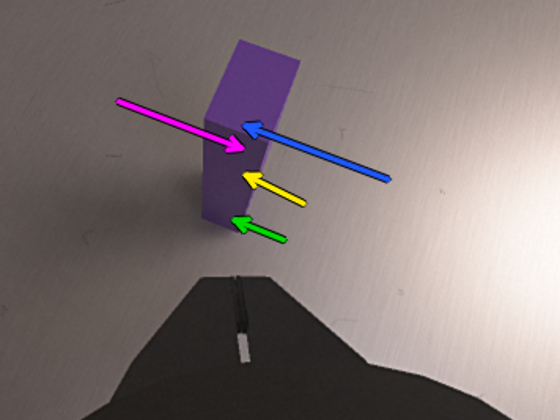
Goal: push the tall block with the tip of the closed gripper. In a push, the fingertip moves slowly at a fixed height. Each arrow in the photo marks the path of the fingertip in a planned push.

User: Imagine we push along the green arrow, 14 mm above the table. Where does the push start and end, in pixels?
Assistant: From [284, 239] to [235, 220]

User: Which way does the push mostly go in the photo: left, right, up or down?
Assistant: left

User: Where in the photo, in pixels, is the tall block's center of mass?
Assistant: [238, 159]

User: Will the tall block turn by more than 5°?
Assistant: Yes.
